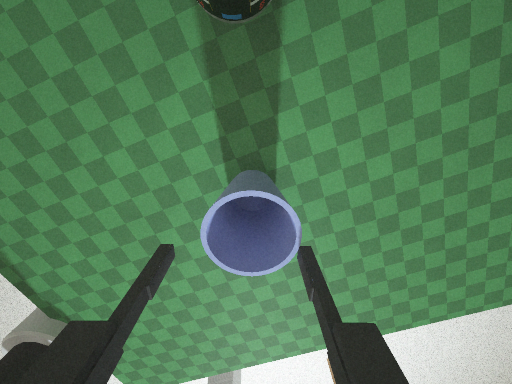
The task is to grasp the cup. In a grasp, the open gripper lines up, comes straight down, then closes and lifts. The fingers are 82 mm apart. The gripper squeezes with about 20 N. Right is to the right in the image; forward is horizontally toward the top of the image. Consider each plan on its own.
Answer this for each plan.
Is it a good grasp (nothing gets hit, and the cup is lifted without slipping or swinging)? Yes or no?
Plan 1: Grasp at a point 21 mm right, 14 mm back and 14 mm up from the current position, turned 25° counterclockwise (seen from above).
No
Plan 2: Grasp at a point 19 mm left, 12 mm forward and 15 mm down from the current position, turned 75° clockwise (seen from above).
No
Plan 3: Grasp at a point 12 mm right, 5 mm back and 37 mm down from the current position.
Yes
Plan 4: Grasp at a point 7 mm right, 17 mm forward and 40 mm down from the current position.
Yes
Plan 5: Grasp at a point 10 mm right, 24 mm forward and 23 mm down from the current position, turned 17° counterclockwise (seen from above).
Yes
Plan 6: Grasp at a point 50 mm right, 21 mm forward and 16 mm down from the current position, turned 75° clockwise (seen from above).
No
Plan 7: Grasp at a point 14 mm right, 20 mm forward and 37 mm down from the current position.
Yes
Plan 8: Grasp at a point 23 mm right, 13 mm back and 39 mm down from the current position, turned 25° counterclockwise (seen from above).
No
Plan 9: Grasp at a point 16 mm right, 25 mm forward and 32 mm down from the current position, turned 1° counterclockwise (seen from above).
Yes
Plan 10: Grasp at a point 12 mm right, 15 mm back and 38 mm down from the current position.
No
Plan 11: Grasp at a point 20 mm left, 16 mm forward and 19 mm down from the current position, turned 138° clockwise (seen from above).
No
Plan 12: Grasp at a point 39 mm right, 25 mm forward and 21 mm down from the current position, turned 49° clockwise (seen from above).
No
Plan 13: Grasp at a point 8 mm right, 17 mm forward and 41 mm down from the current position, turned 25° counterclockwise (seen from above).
Yes
